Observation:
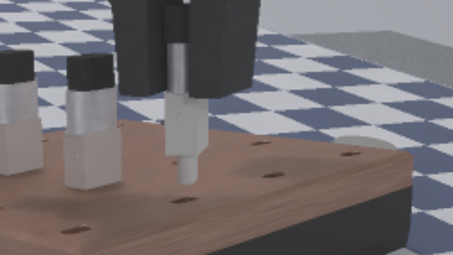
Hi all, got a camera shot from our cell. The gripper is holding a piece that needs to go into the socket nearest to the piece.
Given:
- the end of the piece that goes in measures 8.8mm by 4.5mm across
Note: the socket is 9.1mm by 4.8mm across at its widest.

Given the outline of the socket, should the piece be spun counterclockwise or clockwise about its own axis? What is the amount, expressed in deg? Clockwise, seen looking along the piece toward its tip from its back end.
29° clockwise

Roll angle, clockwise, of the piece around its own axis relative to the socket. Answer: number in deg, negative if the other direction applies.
-29
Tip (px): [187, 181]
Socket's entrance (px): [183, 199]
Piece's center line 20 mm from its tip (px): [187, 107]
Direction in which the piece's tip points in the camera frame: [0.06, 0.95, 0.30]
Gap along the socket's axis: 6 mm
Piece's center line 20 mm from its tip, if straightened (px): [187, 107]
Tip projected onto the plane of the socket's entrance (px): [187, 203]
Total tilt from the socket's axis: 1°
